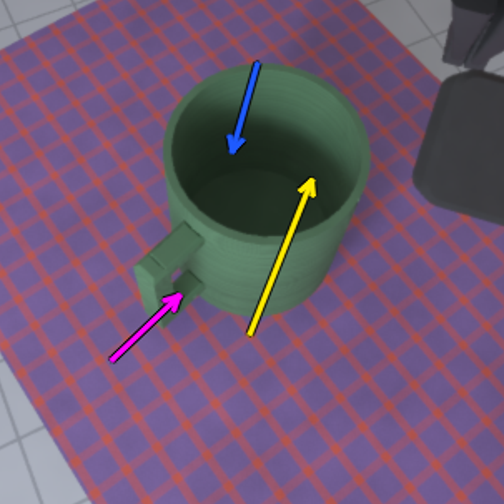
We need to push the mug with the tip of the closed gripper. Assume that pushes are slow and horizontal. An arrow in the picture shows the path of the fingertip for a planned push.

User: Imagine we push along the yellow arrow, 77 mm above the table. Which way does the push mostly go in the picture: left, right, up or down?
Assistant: up

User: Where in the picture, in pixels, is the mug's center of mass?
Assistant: [250, 214]

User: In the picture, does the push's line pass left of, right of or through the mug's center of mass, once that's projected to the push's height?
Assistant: Right of it

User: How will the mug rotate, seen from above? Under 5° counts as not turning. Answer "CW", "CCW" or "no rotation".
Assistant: CCW
